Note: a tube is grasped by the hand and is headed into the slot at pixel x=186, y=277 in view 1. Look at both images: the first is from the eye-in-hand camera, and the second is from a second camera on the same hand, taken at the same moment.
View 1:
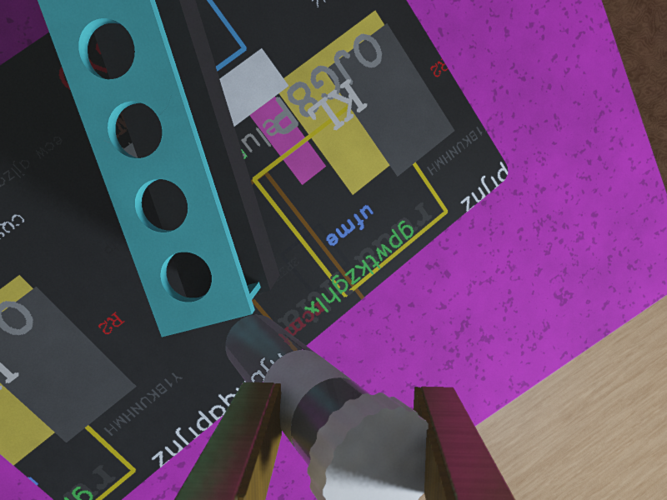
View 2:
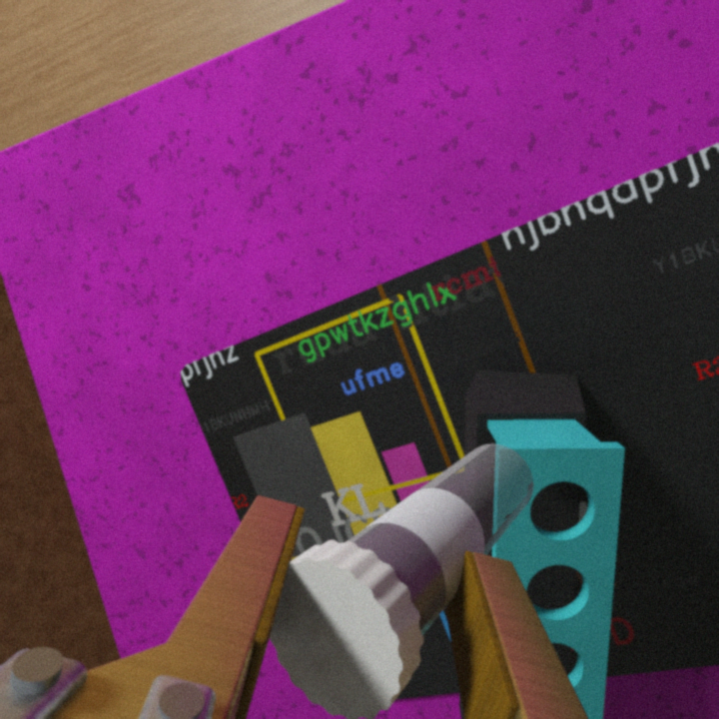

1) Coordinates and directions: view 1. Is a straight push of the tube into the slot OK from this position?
No. Swing the tube's back end 29° left and 4° down in the image, pivoting on its tip. Shift the tube 35 mm left and 17 mm up in the image. Then slide it straight in.
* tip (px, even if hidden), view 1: x=252, y=341
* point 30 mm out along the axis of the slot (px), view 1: x=155, y=298
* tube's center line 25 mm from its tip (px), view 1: x=275, y=364
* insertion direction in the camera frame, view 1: [0.04, -0.20, 0.98]
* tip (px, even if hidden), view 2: x=498, y=478
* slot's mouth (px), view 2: x=562, y=511
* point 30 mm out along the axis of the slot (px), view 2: x=595, y=558
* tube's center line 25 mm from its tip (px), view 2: x=467, y=507
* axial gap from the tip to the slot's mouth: 30 mm
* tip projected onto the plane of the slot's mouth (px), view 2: x=480, y=443
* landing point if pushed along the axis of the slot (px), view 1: x=267, y=314
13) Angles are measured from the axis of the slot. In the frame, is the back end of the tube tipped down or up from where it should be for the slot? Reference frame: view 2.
up
